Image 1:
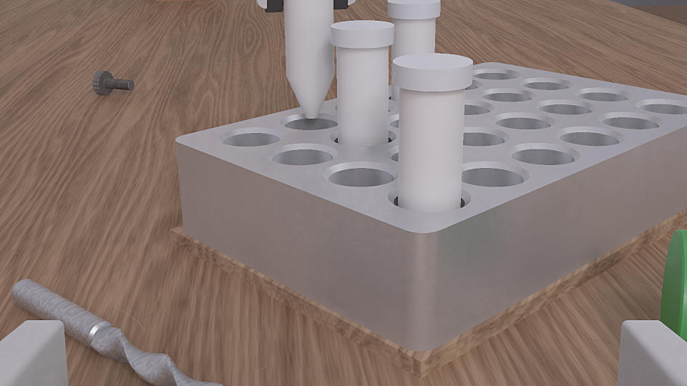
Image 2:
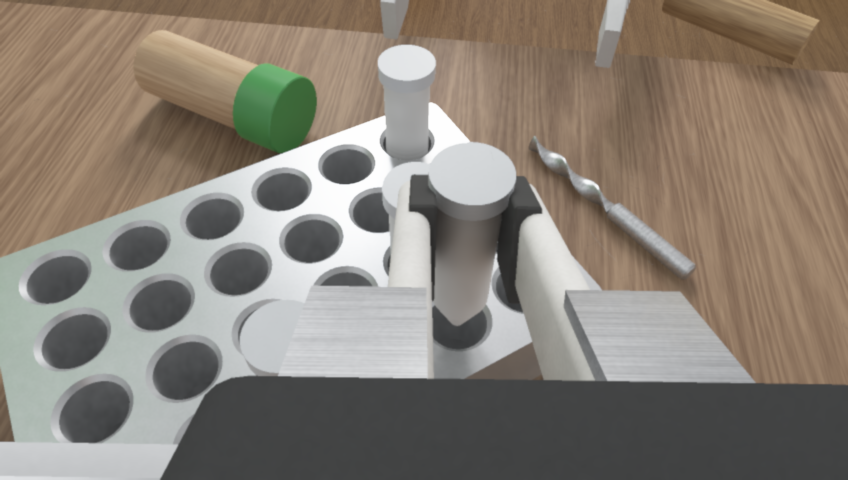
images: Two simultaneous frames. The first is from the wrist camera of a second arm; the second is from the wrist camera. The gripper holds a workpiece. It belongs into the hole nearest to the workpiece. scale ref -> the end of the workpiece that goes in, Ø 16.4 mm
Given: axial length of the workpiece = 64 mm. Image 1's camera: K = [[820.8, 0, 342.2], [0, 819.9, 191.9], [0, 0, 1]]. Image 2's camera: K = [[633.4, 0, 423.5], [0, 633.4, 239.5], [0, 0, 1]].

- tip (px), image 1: [311, 117]
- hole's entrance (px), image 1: [311, 121]
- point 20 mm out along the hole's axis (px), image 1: [309, 64]
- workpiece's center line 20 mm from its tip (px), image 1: [310, 59]
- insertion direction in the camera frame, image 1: [0.01, 0.94, 0.35]
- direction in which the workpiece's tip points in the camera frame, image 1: [0.01, 0.94, 0.35]
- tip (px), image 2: [456, 319]
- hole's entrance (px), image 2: [457, 319]
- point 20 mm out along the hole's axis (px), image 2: [461, 283]
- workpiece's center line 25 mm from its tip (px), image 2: [461, 272]
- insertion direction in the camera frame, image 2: [-0.02, 0.62, 0.79]
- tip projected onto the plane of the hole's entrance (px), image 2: [456, 322]
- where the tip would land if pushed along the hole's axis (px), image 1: [311, 120]

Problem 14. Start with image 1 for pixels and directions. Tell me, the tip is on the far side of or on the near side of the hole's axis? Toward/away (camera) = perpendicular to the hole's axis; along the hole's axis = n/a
far side
